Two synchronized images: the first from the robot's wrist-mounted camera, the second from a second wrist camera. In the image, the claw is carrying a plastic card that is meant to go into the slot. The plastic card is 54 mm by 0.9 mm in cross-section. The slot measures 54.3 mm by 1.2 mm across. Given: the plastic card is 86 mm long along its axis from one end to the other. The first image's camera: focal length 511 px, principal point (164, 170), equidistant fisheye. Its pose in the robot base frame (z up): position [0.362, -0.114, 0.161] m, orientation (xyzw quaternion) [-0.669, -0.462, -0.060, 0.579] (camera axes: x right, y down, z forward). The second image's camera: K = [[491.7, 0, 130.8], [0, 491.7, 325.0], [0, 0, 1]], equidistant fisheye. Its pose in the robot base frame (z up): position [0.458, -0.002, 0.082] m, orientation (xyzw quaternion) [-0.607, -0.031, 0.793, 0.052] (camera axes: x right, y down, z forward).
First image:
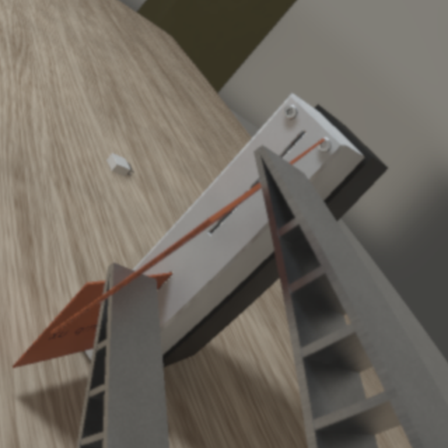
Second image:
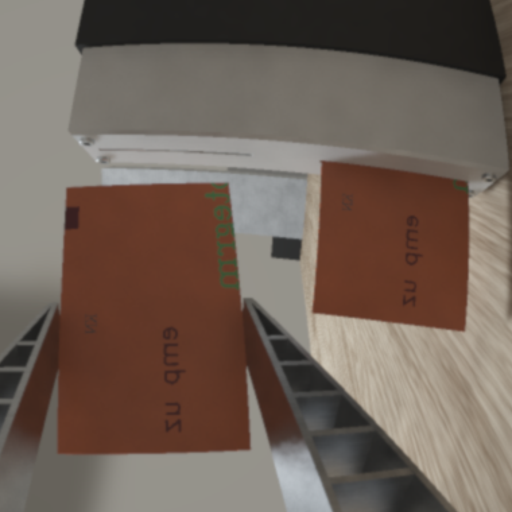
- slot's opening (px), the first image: (255, 184)
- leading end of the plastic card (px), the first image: (263, 184)
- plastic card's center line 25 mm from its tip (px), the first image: (235, 205)
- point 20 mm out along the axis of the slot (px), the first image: (232, 180)
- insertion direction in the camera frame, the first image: [0.55, 0.10, 0.83]
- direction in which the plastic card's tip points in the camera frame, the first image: [0.50, -0.21, 0.84]
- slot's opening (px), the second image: (173, 151)
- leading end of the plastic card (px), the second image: (147, 184)
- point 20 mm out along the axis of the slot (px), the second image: (167, 204)
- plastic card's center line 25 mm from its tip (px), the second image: (149, 251)
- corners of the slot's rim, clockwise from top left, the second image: (102, 149), (247, 154), (248, 155), (103, 150)
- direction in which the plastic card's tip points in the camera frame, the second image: [-0.01, -0.95, 0.30]
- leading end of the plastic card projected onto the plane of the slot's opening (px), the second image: (152, 142)
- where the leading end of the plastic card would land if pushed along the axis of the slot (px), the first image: (279, 187)
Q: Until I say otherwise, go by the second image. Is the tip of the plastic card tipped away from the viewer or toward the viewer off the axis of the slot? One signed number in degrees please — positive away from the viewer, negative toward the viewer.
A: +16
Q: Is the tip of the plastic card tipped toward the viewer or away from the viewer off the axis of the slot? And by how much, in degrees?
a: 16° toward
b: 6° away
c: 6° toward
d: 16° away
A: d
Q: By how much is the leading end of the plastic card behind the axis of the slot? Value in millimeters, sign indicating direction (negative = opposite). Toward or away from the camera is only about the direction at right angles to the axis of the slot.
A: -6
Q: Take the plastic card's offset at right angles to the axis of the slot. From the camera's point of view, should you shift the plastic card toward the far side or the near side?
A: The far side
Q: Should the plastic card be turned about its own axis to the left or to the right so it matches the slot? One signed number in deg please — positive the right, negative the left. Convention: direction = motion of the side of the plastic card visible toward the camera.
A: -12
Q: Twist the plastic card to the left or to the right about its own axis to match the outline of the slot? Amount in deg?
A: 12° left
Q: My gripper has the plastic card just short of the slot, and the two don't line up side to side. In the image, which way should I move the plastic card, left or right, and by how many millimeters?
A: Right, 7 mm
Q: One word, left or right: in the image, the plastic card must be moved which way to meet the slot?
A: right
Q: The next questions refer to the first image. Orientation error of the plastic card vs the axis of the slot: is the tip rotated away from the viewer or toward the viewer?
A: away
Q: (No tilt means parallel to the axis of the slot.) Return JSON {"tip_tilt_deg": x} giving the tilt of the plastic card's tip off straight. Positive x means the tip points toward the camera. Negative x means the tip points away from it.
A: {"tip_tilt_deg": -5}
